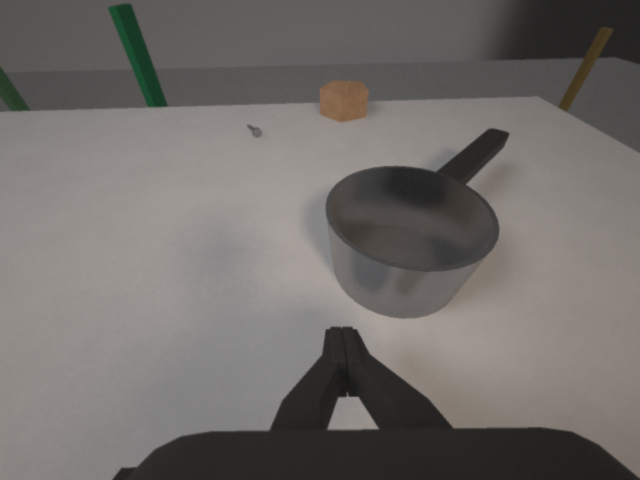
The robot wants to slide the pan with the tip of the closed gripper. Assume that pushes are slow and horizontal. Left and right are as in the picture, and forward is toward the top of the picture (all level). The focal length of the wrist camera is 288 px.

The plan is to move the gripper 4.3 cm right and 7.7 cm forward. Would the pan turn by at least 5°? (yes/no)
no

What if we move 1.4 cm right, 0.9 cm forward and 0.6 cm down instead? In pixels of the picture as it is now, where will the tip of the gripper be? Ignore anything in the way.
[366, 331]

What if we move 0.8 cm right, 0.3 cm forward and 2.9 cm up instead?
[361, 301]

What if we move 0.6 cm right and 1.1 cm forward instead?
[351, 320]

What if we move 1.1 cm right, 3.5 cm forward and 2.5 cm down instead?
[354, 308]

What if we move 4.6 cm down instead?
[338, 376]

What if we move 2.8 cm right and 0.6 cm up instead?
[399, 334]

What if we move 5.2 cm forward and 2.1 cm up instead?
[338, 239]
